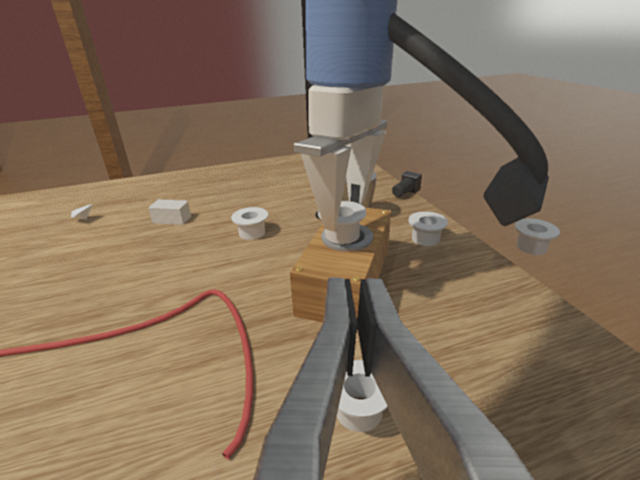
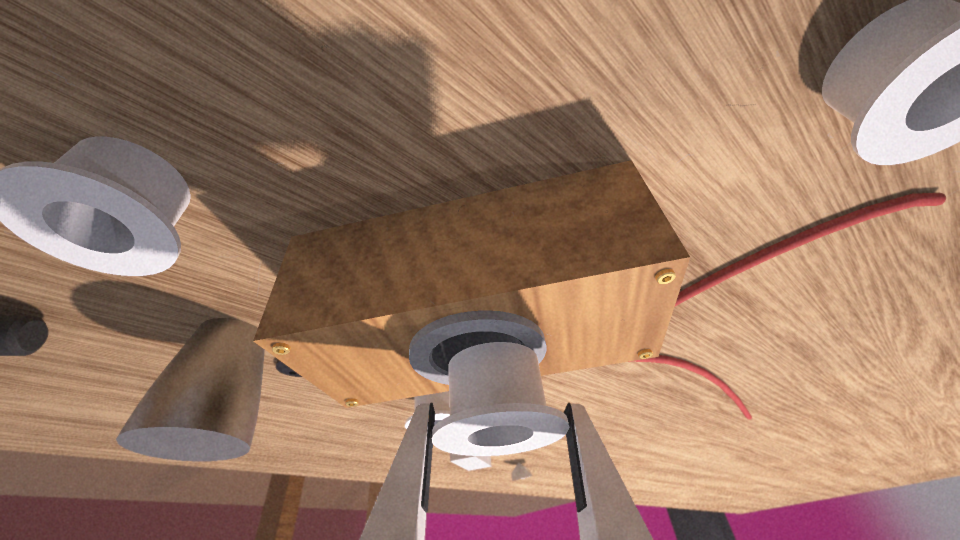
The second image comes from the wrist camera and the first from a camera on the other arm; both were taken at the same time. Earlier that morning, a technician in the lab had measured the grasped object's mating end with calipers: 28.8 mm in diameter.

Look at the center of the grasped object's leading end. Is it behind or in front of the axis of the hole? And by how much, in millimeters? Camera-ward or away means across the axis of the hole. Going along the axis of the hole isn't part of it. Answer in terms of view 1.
In front, 3.1 mm
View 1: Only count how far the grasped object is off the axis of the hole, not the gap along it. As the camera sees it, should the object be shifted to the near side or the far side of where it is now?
the far side
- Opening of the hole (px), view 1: x=347, y=234
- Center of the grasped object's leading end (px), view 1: x=342, y=234
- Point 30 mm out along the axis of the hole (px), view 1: x=347, y=202
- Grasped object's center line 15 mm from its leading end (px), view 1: x=342, y=219
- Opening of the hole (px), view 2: x=478, y=357
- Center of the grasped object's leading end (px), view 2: x=493, y=364
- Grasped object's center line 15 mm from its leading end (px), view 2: x=498, y=411
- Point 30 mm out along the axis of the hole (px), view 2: x=486, y=459
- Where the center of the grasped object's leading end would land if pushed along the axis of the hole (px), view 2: x=492, y=359
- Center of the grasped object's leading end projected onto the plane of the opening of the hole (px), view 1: x=342, y=236
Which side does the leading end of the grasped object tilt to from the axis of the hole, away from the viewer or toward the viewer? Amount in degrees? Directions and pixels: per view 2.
Toward, 0.2°
